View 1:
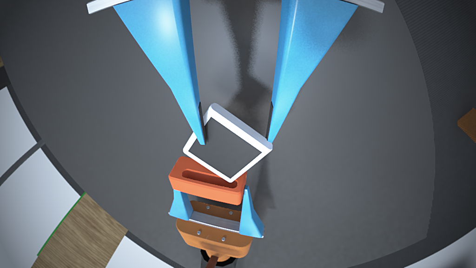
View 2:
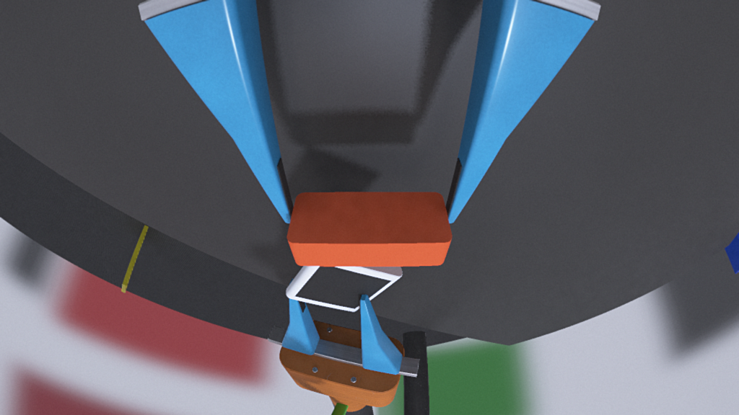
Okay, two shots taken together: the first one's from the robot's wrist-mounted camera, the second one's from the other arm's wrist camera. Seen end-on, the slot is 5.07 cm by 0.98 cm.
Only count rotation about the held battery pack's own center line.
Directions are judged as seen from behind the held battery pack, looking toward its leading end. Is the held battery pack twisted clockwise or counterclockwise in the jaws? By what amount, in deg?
Clockwise, 18.9°
